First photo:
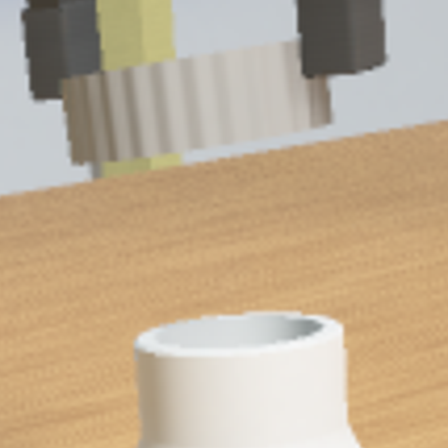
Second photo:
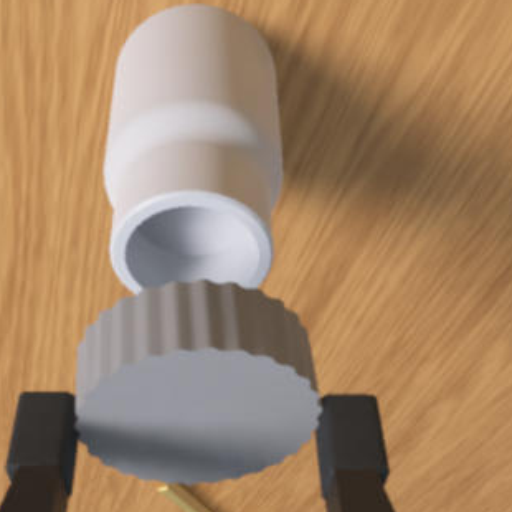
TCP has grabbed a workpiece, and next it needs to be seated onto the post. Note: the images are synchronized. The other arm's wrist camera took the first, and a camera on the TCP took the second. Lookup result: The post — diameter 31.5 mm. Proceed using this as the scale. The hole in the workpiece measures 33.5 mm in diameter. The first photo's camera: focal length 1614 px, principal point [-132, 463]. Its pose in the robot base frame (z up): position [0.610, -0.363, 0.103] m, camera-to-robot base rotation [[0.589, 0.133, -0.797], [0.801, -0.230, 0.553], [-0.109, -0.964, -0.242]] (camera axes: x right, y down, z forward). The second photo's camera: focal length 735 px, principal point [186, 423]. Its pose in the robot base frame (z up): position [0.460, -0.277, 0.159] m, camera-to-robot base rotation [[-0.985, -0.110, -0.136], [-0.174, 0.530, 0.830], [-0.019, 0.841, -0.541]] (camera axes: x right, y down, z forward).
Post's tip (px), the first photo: [237, 331]
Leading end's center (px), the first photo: [200, 144]
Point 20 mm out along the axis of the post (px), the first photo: [229, 202]
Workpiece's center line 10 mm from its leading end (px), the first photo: [191, 75]
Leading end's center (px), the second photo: [194, 361]
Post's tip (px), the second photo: [191, 258]
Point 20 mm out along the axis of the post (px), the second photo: [190, 340]
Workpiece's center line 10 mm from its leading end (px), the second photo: [197, 412]
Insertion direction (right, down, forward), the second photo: [0.02, -0.84, 0.54]
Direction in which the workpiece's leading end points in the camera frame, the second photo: [-0.05, -0.84, 0.55]
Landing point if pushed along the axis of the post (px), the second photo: [196, 235]
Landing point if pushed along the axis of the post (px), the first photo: [211, 338]

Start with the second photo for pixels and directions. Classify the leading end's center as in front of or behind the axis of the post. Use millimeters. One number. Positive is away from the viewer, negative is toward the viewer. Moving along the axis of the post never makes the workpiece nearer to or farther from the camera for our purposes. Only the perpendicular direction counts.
-6

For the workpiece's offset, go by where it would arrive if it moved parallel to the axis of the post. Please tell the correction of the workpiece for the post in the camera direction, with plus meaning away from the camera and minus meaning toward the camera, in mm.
+6 mm

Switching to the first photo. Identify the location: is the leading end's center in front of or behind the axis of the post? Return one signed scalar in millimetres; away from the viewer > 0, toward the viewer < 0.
-5
